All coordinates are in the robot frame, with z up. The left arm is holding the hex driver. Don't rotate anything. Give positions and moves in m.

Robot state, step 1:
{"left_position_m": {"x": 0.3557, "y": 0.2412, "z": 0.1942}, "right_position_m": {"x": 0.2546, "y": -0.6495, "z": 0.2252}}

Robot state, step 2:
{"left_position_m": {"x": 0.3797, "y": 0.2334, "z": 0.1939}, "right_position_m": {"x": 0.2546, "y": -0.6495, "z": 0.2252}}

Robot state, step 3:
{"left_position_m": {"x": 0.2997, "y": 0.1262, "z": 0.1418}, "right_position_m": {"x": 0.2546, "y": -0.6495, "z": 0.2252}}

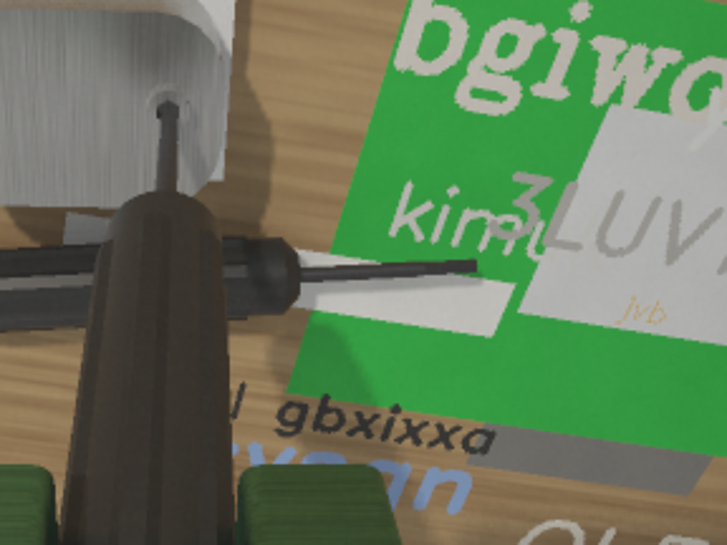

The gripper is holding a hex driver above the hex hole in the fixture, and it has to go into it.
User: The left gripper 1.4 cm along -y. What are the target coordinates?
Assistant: {"x": 0.2997, "y": 0.1122, "z": 0.1418}
